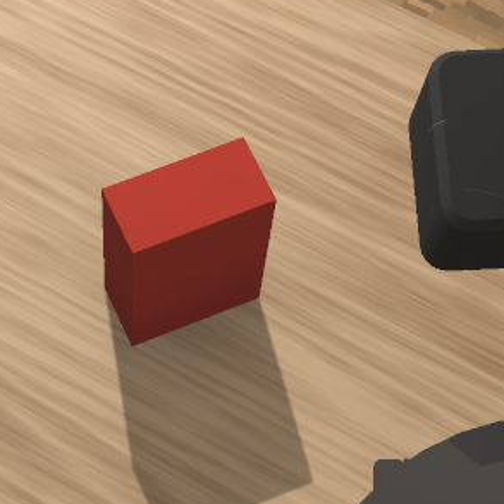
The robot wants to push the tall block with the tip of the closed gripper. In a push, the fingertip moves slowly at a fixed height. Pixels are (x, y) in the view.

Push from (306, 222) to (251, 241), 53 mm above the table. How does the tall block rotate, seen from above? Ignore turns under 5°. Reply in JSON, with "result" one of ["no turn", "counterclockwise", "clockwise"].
{"result": "clockwise"}
